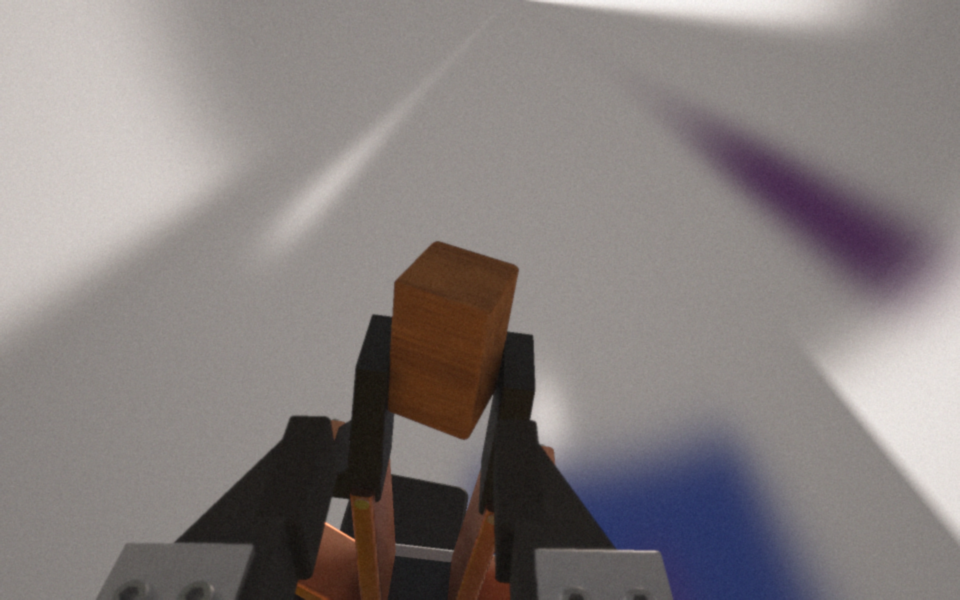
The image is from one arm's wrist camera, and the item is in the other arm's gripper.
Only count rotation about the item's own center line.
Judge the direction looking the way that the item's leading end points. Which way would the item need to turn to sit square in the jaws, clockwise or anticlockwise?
clockwise
